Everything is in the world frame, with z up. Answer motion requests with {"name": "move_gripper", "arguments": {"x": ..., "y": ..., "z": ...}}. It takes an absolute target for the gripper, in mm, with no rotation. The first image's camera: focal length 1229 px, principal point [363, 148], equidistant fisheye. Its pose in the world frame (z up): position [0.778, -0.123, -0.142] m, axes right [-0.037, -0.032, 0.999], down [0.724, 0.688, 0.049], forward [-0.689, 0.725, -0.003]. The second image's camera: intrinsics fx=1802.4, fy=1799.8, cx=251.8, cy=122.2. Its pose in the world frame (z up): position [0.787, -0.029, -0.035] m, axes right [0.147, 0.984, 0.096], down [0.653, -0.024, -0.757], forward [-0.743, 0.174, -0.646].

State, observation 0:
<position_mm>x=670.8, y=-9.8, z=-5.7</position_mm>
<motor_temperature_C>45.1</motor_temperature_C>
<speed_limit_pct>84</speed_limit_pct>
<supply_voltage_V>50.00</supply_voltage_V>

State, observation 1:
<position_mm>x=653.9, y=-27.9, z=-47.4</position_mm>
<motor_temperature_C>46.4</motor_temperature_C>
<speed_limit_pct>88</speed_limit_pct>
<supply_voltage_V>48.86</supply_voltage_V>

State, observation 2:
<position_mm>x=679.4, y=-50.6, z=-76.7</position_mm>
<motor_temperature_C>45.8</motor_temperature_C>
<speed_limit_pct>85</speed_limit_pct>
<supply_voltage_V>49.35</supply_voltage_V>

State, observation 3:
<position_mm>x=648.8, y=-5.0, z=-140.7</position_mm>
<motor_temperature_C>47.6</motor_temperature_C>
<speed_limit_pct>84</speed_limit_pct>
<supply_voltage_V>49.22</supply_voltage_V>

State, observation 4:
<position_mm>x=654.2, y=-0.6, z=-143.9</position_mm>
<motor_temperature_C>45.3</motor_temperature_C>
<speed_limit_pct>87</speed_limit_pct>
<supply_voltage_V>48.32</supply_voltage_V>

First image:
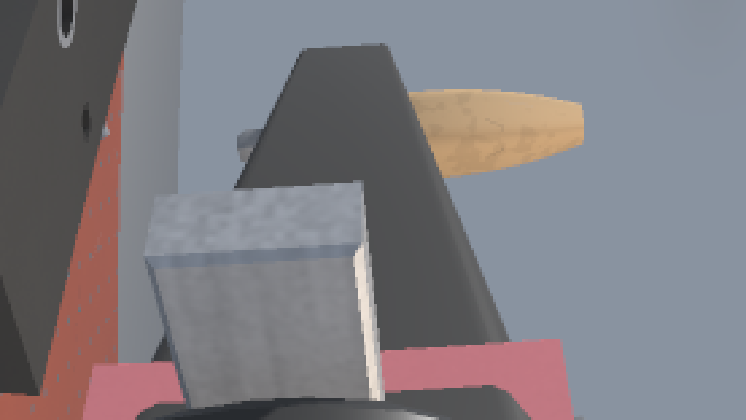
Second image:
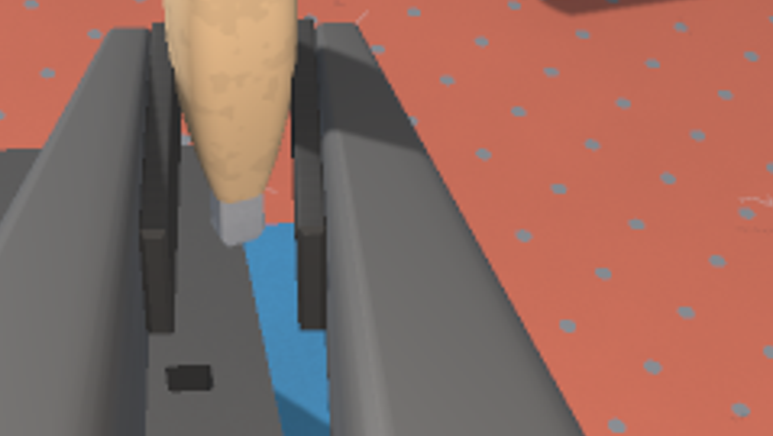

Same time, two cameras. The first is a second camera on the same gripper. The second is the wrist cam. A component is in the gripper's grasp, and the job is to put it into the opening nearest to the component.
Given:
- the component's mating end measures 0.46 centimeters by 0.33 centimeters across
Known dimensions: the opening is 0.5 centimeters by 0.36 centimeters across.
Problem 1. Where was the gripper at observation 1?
x=653.9, y=-27.9, z=-47.4

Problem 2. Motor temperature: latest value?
45.3 C
